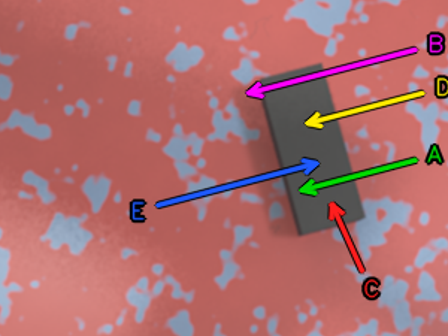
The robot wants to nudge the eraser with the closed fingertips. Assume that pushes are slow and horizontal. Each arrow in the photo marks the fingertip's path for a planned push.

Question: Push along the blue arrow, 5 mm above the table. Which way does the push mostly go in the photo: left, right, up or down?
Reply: right

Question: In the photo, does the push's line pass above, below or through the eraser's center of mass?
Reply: Below it

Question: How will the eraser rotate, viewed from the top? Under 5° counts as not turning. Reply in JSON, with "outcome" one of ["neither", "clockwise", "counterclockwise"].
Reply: {"outcome": "counterclockwise"}
